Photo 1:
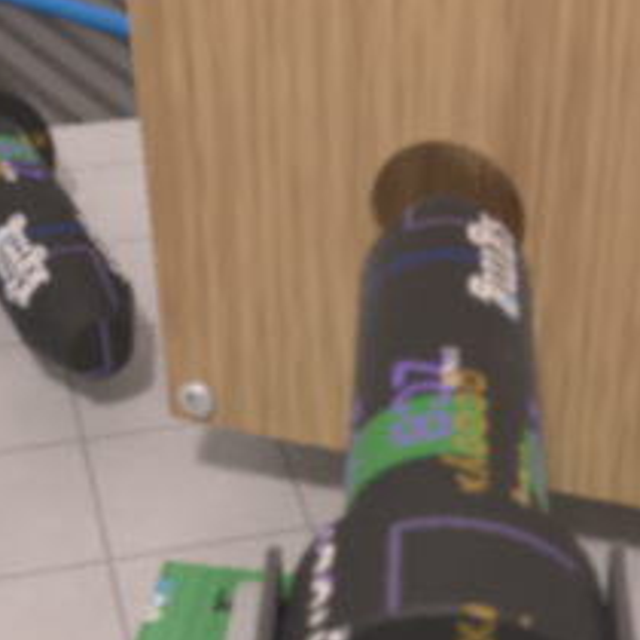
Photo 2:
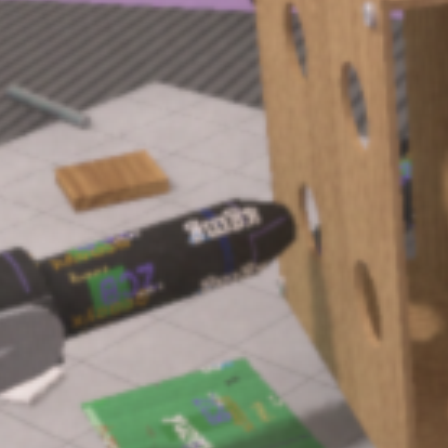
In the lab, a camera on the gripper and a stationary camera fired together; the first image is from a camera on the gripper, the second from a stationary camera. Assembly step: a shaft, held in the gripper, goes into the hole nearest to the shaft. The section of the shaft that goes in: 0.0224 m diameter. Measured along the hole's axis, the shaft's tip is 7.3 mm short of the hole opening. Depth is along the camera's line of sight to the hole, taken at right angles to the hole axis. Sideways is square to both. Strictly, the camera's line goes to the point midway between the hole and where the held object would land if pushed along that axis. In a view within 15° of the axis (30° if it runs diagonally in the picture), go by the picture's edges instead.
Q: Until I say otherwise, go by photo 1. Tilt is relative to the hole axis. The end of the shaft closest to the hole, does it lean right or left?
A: It leans left.
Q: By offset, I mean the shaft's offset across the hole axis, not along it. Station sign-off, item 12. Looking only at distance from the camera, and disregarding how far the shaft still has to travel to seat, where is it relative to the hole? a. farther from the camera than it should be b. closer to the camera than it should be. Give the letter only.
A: b
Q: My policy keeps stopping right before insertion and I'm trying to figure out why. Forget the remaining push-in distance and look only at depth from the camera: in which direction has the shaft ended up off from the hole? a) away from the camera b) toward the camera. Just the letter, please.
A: b
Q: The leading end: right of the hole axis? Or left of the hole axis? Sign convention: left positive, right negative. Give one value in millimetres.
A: -1
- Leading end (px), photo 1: (445, 232)
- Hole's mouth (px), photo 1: (446, 217)
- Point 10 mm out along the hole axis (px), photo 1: (427, 252)
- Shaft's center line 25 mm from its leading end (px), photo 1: (445, 334)
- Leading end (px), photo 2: (286, 223)
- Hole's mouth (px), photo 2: (310, 222)
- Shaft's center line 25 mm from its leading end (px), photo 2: (207, 249)
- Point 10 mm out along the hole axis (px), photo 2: (276, 228)
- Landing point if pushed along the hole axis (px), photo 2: (311, 218)
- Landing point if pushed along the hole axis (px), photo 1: (458, 207)
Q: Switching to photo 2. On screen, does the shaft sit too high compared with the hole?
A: Yes
